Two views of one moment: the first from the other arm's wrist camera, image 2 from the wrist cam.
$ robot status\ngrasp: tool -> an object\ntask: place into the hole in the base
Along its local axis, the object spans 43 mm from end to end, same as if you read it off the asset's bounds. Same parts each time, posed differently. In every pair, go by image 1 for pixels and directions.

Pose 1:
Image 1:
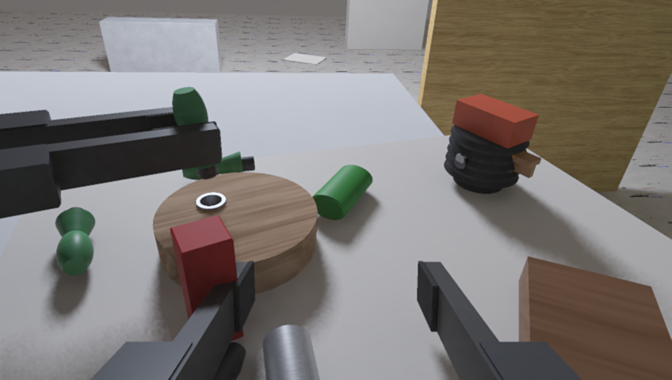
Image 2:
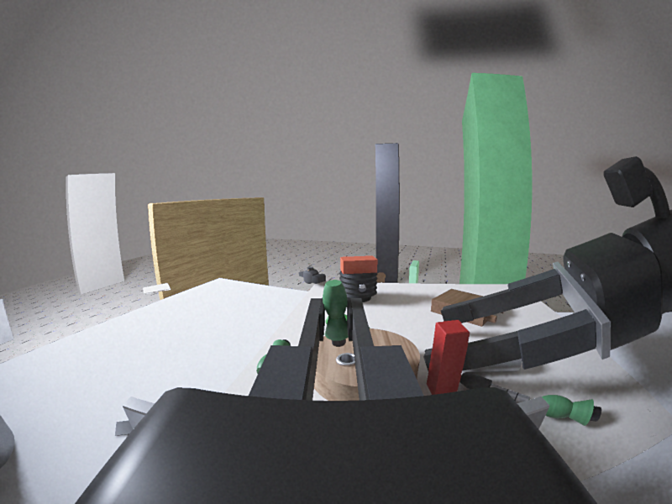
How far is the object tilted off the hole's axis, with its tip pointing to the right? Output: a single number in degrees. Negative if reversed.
7.5

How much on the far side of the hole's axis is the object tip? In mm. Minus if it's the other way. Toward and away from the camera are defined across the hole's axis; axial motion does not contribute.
5.7

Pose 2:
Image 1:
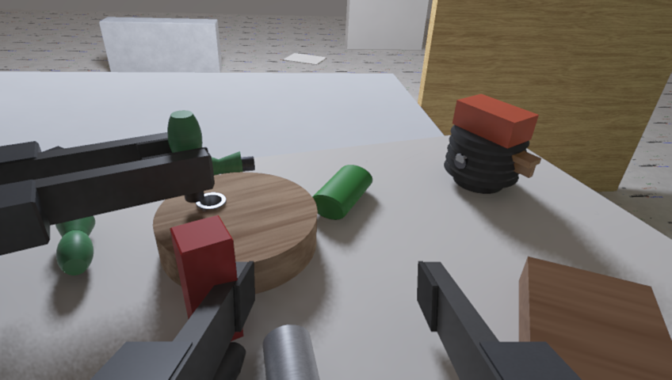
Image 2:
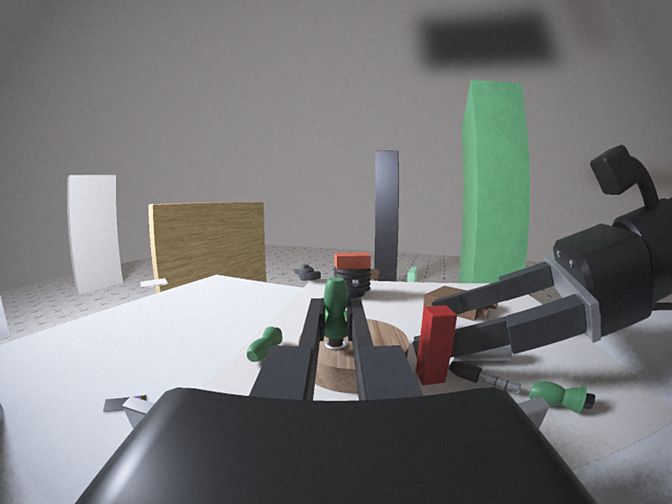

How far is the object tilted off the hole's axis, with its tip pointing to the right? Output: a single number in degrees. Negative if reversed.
0.0

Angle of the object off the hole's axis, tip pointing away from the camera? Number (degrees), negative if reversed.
0.0

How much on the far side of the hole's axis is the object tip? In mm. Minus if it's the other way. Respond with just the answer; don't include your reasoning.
-1.2
